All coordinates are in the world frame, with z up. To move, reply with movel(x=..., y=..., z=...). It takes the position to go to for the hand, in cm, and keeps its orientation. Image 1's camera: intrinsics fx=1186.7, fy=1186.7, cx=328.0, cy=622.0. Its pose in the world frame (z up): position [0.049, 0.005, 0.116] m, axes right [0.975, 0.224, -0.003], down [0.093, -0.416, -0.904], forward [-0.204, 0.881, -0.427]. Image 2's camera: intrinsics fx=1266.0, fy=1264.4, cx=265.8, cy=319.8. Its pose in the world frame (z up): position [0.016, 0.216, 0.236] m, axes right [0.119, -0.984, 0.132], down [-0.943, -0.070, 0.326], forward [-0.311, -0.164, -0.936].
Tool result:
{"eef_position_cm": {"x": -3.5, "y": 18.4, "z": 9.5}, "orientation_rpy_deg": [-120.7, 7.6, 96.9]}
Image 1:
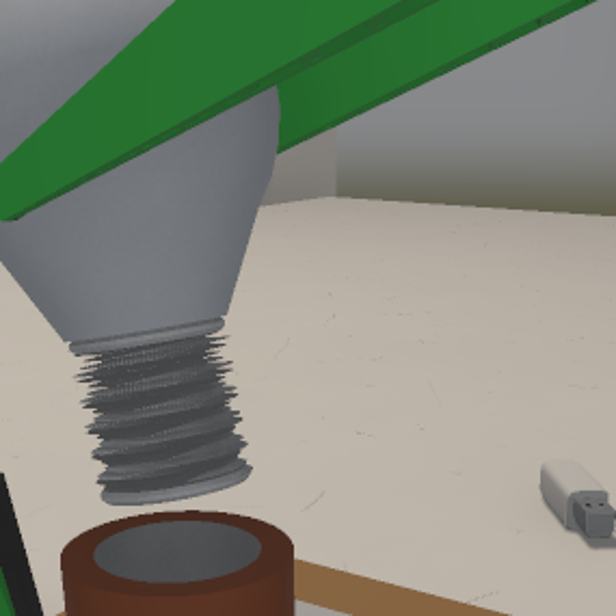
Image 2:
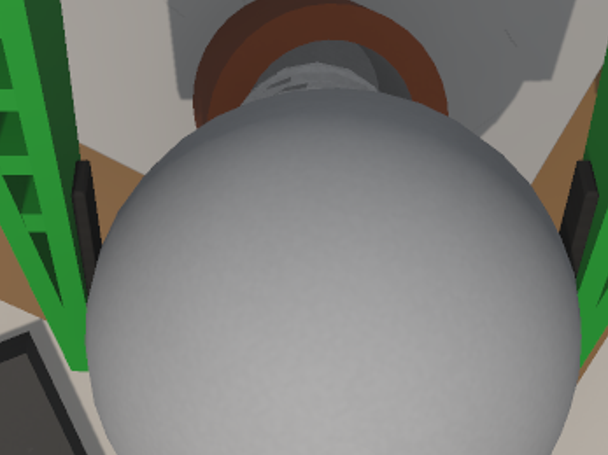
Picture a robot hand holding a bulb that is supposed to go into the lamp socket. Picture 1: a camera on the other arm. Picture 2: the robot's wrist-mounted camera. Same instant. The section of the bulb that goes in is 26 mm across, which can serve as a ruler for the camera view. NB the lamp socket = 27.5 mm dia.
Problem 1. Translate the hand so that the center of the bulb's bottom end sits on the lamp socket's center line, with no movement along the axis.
movel(x=-3.4, y=18.0, z=9.5)
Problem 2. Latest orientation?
[-120.7, 7.6, 96.9]
